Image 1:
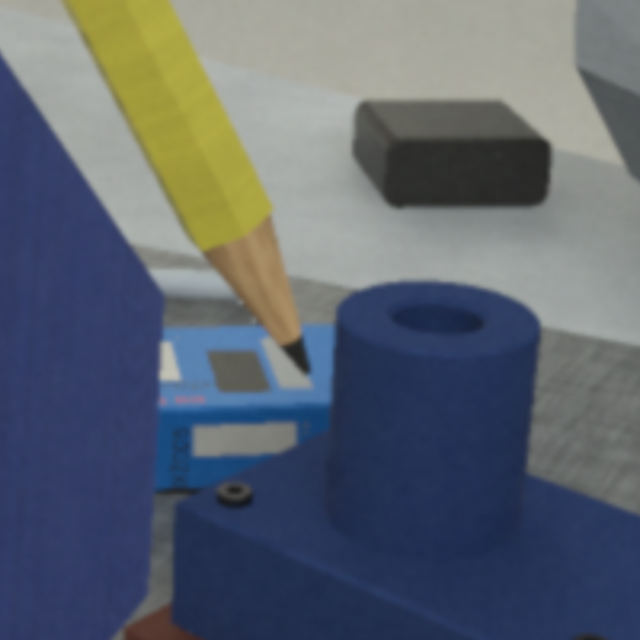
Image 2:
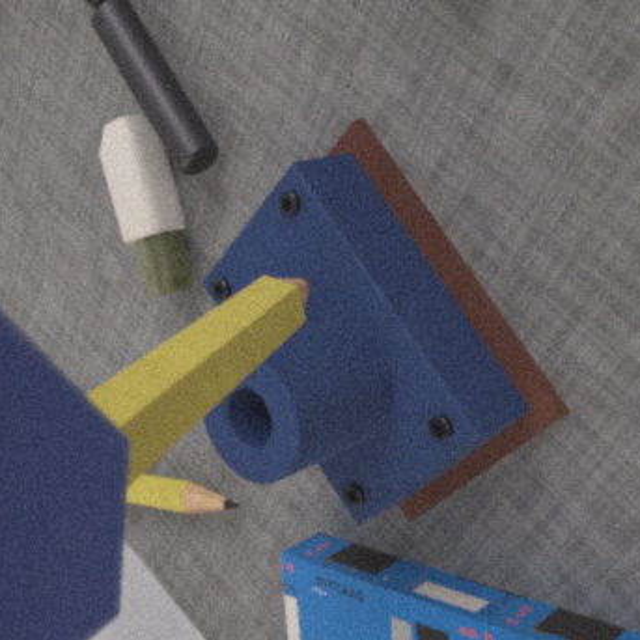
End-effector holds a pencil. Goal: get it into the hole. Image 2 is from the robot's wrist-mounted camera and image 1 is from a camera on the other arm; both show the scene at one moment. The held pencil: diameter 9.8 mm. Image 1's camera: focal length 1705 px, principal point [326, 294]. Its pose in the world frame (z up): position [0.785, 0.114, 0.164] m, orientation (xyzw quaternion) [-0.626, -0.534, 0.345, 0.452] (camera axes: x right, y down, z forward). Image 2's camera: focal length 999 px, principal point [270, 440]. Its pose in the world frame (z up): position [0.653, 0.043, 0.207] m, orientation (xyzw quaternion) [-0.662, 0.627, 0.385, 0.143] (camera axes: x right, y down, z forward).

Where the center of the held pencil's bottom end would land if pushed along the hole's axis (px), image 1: [305, 414]
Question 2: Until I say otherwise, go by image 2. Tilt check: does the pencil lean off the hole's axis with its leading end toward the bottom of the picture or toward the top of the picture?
Up
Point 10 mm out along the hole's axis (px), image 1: [444, 238]
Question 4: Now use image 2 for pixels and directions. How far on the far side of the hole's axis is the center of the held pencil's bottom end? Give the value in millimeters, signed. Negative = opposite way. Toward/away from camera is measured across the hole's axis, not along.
-29.9
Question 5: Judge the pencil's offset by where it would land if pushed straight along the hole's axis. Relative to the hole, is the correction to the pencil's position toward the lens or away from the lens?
Away from the lens
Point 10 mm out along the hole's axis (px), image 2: [206, 435]
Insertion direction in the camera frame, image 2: [0.69, -0.29, 0.66]
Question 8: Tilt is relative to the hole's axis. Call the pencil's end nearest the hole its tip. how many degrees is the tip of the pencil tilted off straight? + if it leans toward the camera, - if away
-26°
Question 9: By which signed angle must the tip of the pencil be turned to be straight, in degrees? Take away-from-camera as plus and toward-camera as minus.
-26°
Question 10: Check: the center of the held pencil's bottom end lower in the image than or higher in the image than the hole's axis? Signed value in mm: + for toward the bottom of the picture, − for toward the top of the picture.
-18.4
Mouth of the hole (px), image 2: [246, 419]
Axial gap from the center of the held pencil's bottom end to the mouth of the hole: 4.9 mm
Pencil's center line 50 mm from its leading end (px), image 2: [193, 373]
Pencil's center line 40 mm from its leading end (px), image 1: [135, 38]
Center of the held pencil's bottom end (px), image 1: [307, 372]
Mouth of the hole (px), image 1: [438, 314]
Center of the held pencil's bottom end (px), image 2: [306, 282]
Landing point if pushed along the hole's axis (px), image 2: [327, 276]
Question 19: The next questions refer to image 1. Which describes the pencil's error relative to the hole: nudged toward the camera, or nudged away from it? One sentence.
It's nudged toward the camera.
